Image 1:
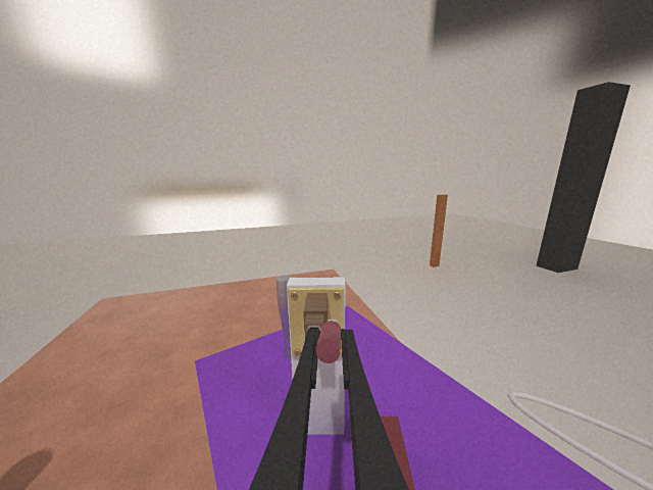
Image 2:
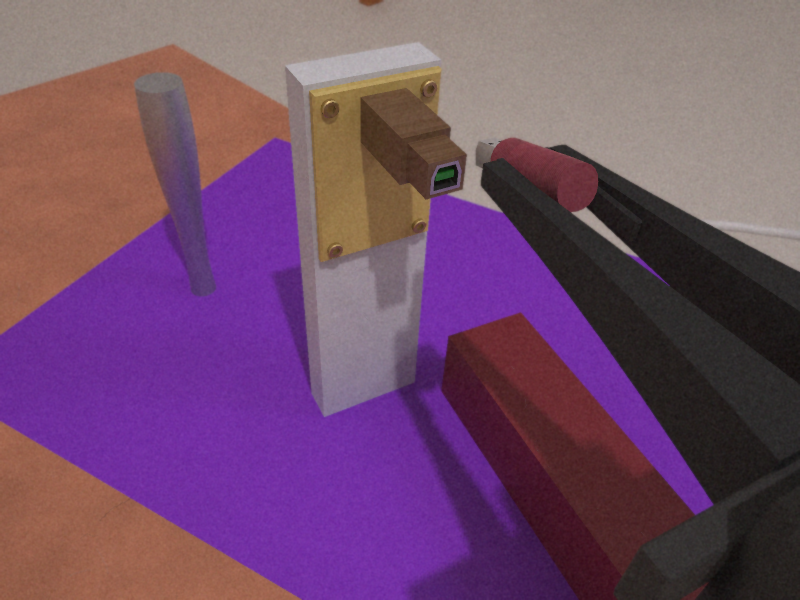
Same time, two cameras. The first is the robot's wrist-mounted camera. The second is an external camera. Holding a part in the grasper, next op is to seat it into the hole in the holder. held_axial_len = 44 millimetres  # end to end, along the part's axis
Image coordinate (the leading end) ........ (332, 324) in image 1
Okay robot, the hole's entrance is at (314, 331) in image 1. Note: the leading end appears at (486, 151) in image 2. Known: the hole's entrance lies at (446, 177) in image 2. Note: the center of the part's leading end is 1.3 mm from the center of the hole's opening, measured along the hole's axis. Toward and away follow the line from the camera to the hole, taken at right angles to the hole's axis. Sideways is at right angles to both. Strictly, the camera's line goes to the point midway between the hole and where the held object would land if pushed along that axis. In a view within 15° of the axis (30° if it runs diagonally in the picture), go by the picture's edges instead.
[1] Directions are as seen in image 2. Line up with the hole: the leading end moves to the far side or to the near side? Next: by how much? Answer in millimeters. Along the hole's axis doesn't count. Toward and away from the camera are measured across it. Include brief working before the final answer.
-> Image 2: leading end at (486, 151), hole at (446, 177)
Image 1: leading end at (332, 324), hole at (314, 331)
Let g be the gap along the axis, d the offset away from image 2's camera, and s the offset downward in image 2
s ≈ -13.8 mm
In image 2 it looks 3.3 mm out along the axis: 0.71 g + 0.7 d + 0.03 s = 3.3
In image 1 it looks 11.8 mm across the axis (right is positive): 0.78 d - 0.63 s = 11.8
Solving: g = 1.3 mm, d = 4.0 mm
Answer: 4.0 mm to the near side
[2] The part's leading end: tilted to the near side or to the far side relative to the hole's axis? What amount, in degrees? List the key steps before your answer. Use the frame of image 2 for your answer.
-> Leading end at (486, 151)
30 mm back along its center line: (545, 174)
If it were straight, that would be at (546, 203)
The difference has a component of 16.7 px to the near side
At about 2.28 px/mm, that's 16.7 / 2.28 = 7.3 mm
Its back end leans asin(7.3 / 30) = 14° that way, so its leading end points to the far side
Answer: 14° to the far side
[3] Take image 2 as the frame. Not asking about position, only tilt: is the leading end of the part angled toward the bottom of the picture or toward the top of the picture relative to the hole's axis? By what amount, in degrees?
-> 10° down
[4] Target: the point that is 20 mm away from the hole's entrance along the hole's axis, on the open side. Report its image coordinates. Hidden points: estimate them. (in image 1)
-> (312, 351)
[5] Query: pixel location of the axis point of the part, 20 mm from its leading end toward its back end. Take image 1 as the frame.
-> (330, 334)
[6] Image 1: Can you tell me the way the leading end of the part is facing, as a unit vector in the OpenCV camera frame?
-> [0.07, 0.02, 1.00]
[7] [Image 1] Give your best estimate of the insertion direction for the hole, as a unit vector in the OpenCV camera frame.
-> [0.02, -0.27, 0.96]
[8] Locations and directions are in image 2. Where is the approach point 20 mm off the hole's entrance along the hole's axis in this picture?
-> (482, 212)
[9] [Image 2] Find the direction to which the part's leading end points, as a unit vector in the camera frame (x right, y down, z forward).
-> [-0.41, -0.39, 0.82]
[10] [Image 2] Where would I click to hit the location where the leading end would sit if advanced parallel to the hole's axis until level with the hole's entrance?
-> (484, 149)
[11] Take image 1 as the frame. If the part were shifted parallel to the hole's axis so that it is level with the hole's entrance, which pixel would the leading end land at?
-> (332, 323)
